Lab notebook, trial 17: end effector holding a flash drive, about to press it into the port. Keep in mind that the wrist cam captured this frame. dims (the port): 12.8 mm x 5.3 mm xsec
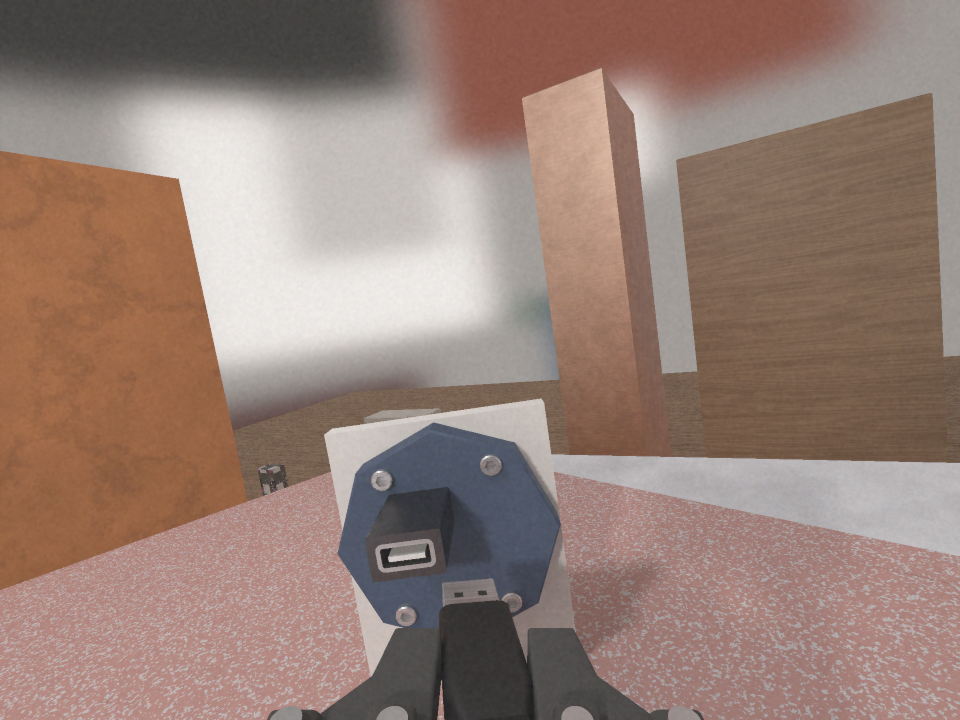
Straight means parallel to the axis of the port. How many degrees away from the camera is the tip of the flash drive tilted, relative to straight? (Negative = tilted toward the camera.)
2.8°
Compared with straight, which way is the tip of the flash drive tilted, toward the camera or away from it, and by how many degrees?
Away from the camera, 2.8°
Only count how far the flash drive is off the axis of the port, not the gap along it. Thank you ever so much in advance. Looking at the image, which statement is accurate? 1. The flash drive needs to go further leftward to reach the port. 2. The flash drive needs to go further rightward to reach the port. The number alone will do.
1
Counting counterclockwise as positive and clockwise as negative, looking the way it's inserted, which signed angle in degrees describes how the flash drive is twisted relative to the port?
-8.3°
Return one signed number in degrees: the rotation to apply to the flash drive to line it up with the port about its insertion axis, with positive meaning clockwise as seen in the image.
-8.3
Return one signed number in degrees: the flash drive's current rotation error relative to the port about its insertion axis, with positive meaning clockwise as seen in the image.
8.3
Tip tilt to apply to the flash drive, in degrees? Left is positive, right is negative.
-8.3°
